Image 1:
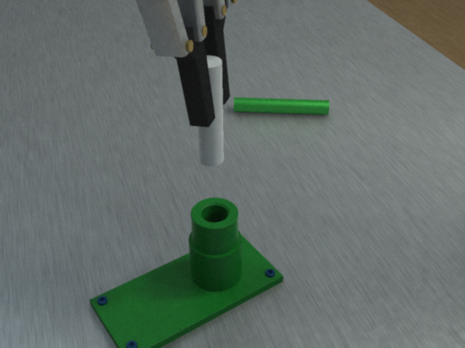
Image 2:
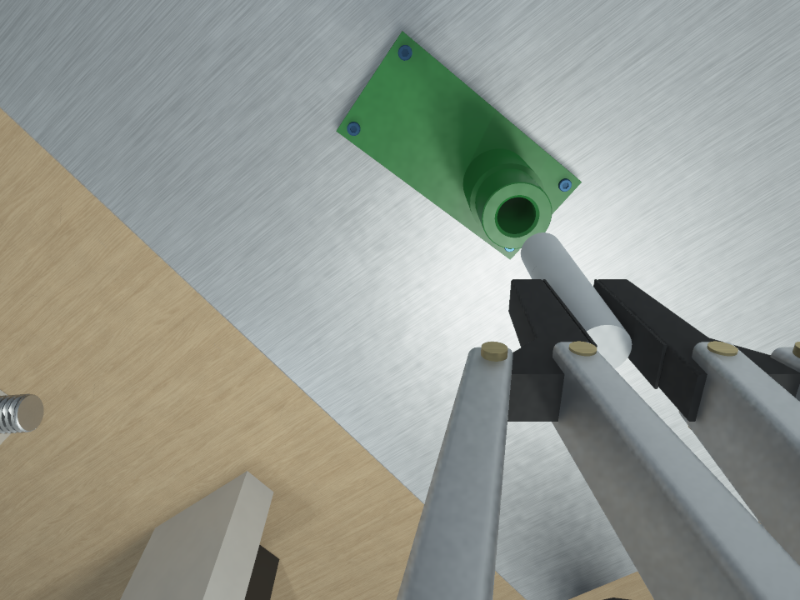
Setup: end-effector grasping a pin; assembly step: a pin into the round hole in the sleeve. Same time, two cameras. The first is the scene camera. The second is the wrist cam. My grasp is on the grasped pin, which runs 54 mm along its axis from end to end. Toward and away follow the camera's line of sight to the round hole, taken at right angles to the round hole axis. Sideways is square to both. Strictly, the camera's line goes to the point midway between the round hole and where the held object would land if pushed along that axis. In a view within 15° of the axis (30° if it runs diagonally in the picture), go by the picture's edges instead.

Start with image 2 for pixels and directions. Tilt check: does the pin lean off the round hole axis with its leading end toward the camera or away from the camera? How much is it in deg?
0°
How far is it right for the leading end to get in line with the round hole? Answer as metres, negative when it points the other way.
-0.0007
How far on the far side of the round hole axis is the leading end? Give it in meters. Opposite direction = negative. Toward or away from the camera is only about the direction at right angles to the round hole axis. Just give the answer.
-0.0006
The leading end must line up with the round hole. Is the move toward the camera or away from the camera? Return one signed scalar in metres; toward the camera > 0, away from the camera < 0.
-0.0006
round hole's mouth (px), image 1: (214, 212)
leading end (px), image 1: (211, 159)
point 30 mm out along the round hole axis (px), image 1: (213, 167)
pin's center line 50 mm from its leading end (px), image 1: (208, 69)
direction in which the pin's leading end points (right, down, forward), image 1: [0.01, 0.80, 0.60]
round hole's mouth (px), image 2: (517, 216)
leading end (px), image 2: (540, 251)
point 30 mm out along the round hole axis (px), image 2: (536, 248)
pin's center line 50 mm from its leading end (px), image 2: (596, 340)
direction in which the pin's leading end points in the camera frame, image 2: [0.00, -0.47, 0.88]
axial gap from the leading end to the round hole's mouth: 0.0347 m
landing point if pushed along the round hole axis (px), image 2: (518, 214)
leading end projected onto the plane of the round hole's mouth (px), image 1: (213, 211)
